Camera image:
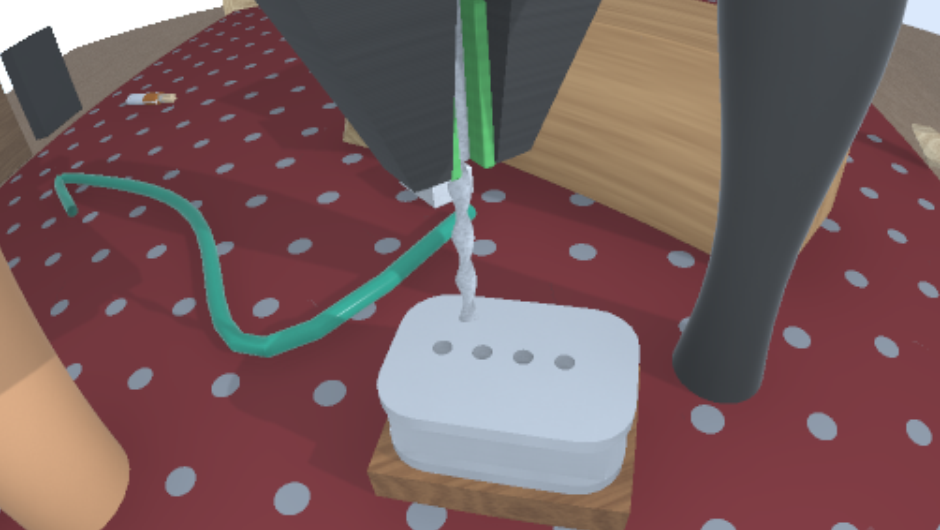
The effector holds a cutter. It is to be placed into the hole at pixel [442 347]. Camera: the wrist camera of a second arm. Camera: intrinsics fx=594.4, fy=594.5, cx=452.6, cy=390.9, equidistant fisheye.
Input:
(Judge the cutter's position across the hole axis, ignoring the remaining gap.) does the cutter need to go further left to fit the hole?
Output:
yes
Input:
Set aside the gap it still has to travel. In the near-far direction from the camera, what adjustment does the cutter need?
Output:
Move it farther from the camera.
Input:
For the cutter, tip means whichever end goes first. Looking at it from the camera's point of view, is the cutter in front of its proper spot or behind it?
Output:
front
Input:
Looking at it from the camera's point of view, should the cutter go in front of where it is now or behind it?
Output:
behind
